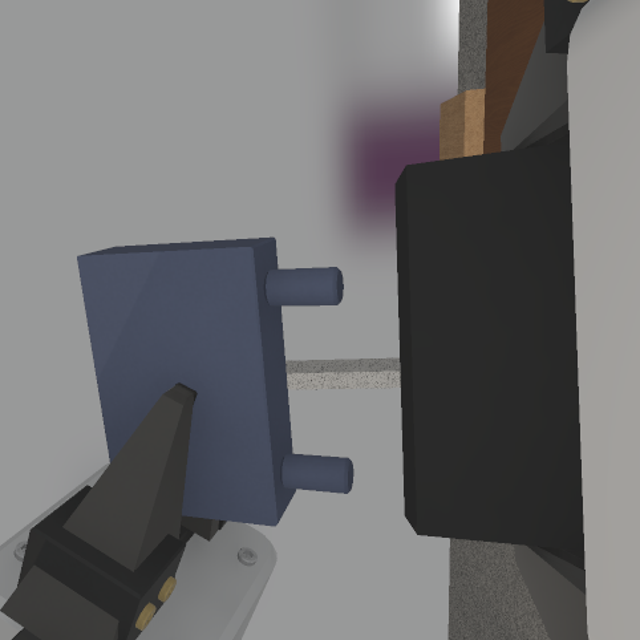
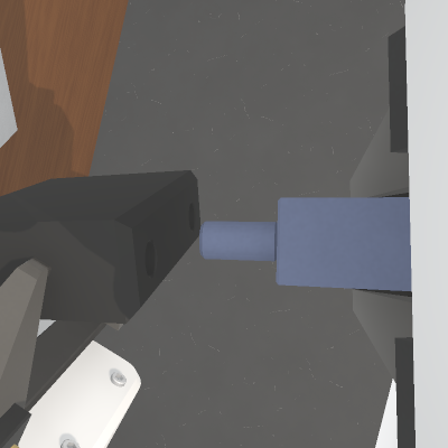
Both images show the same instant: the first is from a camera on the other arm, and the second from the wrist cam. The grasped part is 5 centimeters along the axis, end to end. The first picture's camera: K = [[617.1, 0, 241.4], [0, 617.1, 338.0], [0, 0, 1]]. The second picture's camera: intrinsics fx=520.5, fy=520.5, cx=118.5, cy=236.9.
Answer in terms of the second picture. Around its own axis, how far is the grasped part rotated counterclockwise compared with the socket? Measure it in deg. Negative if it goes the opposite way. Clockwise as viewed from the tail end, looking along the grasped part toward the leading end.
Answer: -16
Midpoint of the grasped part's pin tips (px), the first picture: (345, 384)
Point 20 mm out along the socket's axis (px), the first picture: (299, 350)
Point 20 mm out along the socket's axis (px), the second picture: (261, 233)
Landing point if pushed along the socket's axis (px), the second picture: (167, 241)
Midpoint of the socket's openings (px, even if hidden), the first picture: (406, 348)
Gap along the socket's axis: 11.2 mm
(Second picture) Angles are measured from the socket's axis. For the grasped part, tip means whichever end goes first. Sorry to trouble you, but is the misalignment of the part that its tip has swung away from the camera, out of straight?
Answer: No
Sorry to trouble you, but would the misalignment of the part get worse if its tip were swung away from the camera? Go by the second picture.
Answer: No
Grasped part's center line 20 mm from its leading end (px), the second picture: (315, 243)
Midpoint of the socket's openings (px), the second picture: (174, 234)
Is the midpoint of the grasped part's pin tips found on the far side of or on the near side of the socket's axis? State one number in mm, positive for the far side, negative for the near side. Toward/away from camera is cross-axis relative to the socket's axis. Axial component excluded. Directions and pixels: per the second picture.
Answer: -6.4
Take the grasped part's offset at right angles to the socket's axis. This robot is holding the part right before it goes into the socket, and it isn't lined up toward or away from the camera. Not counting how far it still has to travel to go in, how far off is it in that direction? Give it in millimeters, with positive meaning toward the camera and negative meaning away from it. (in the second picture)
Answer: +6.4 mm
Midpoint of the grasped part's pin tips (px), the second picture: (217, 240)
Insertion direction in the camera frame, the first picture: [0.91, -0.03, -0.40]
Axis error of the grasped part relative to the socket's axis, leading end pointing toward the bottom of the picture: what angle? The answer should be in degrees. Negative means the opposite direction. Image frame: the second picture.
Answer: -2
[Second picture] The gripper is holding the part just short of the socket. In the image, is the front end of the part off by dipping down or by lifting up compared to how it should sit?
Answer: up
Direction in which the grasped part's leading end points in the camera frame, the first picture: [0.93, 0.00, -0.36]
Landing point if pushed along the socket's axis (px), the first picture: (407, 384)
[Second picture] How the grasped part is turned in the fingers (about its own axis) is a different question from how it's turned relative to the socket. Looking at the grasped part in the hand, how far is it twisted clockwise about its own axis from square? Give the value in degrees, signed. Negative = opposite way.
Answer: 0
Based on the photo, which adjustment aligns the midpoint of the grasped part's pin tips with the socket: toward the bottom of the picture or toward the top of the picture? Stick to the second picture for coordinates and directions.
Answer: Up
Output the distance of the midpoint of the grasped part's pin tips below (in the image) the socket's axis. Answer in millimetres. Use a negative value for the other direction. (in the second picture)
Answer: 1.5
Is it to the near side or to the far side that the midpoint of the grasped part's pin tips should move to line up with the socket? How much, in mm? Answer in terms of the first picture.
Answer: Near side, 0.4 mm
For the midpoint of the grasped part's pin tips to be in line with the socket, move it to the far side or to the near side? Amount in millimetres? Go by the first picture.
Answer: Near side, 0.4 mm
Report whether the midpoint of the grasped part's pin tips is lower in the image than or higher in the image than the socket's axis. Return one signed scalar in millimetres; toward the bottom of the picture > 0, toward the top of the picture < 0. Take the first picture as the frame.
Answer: 6.5
